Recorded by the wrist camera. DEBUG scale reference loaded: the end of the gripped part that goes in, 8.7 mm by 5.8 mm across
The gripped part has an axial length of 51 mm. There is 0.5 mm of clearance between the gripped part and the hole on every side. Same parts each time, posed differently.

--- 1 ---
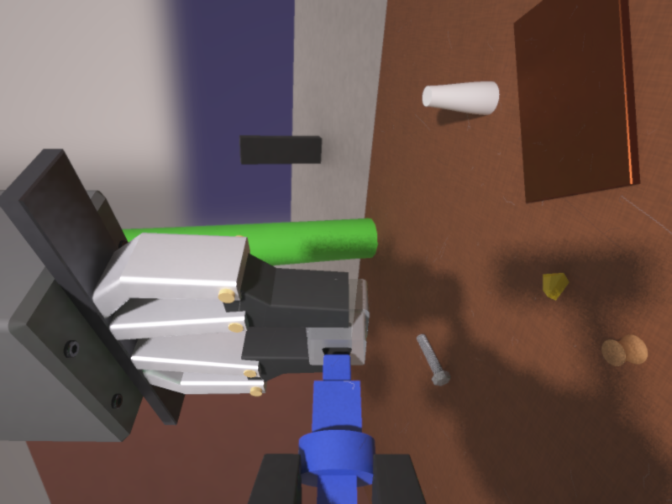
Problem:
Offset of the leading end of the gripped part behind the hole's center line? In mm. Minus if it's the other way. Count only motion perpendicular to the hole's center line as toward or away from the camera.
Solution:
0.0

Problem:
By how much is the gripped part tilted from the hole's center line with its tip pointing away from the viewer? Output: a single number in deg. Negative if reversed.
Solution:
0.0
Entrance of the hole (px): [336, 353]
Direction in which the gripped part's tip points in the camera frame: [0.00, -0.72, 0.70]
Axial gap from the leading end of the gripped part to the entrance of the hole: 2.3 mm

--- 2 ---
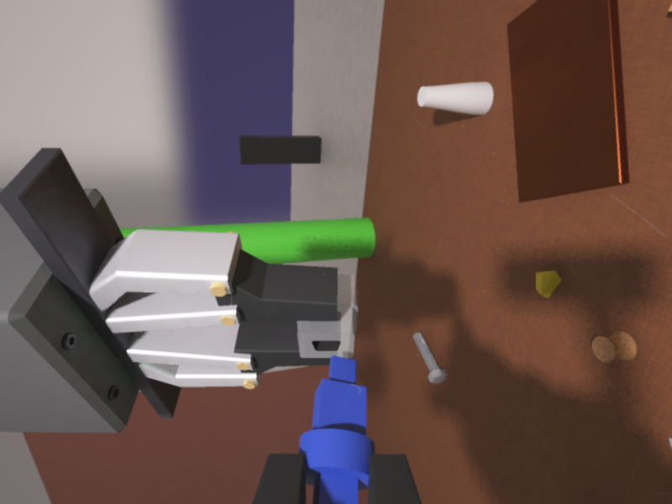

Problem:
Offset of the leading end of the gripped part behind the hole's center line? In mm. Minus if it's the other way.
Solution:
-0.7

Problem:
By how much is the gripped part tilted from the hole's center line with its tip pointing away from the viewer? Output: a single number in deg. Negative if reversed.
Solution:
2.5
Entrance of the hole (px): [326, 345]
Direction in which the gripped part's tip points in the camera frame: [0.05, -0.69, 0.73]
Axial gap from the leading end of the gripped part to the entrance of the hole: 6.4 mm

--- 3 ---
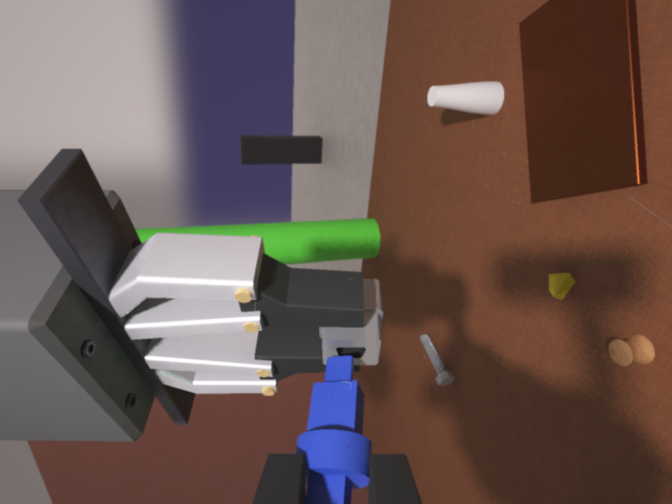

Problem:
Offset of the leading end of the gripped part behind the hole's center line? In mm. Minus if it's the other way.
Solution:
0.5

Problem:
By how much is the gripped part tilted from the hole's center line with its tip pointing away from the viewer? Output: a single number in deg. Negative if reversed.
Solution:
1.2
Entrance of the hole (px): [350, 352]
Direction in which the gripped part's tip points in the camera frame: [0.09, -0.70, 0.71]
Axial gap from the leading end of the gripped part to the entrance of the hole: 2.6 mm

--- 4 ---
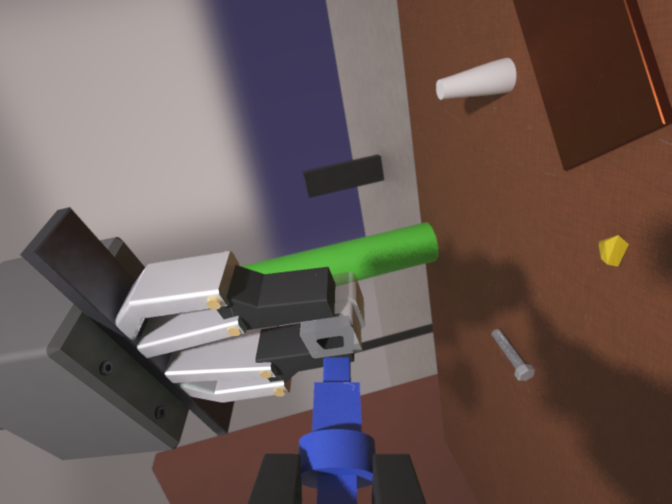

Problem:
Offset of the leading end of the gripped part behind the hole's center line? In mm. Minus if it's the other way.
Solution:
-3.7

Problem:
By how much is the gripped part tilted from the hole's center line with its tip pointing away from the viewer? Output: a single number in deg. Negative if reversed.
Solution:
0.0
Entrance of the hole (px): [331, 342]
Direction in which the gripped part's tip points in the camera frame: [0.00, -0.68, 0.73]
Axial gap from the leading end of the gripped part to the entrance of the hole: 9.9 mm

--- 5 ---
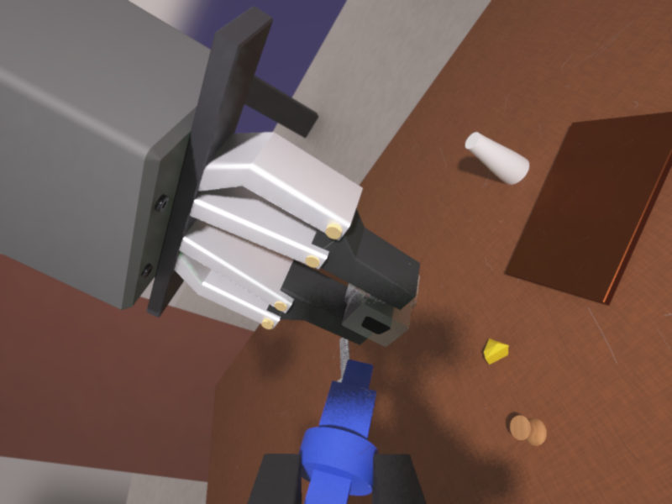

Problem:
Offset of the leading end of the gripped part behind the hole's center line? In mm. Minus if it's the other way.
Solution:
3.7

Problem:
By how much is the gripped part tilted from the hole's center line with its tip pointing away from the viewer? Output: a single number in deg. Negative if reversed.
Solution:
2.4
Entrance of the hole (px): [374, 326]
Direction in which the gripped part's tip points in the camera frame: [0.25, -0.64, 0.72]
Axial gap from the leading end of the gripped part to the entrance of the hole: 14.3 mm

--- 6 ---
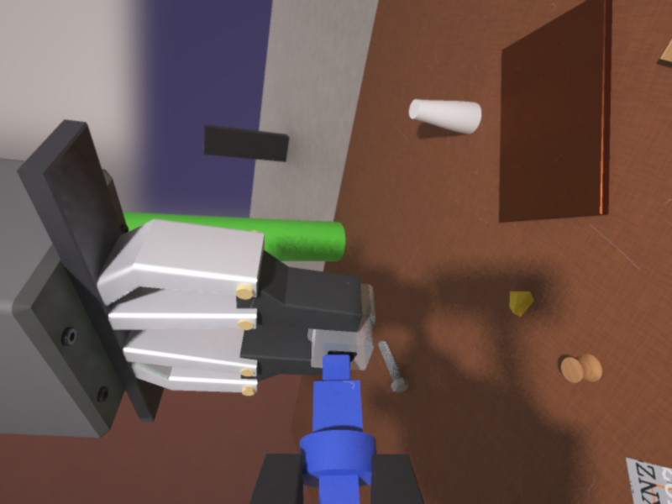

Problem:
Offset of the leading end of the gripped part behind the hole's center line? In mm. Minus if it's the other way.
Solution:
-0.5

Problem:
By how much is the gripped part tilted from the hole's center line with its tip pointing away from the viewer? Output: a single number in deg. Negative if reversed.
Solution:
-0.2
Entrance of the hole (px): [341, 356]
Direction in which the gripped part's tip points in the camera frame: [-0.02, -0.72, 0.70]
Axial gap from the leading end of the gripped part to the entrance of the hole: 1.2 mm

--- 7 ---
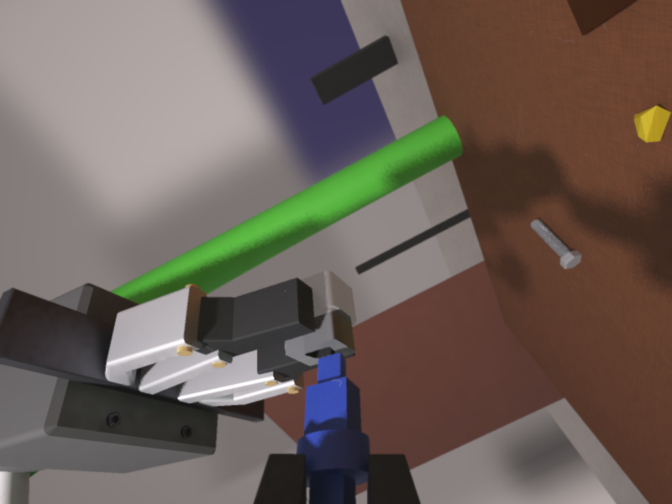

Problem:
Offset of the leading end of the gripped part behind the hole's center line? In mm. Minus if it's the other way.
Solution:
-1.0

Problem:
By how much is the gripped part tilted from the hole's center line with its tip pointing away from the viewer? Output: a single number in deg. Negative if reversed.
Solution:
10.1
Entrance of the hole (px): [321, 353]
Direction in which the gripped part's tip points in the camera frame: [0.00, -0.72, 0.70]
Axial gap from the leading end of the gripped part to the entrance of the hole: 2.8 mm

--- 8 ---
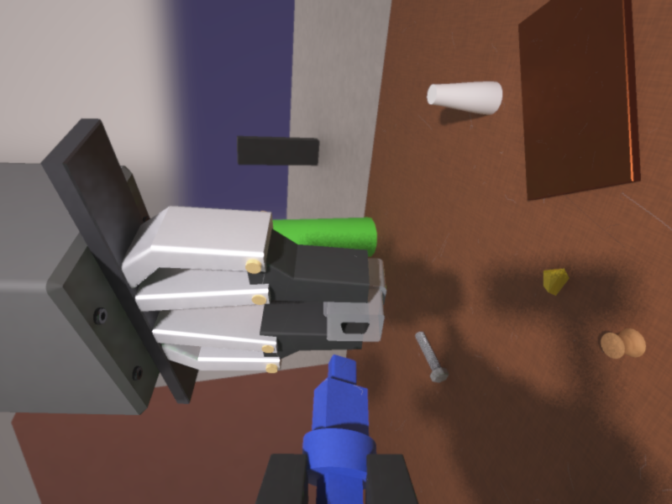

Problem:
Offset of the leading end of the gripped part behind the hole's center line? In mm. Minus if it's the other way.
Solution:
3.5

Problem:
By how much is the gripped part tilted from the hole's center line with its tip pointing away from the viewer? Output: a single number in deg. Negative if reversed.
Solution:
1.8
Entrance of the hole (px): [354, 328]
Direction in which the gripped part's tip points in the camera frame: [0.02, -0.69, 0.72]
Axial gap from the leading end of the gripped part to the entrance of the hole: 10.5 mm
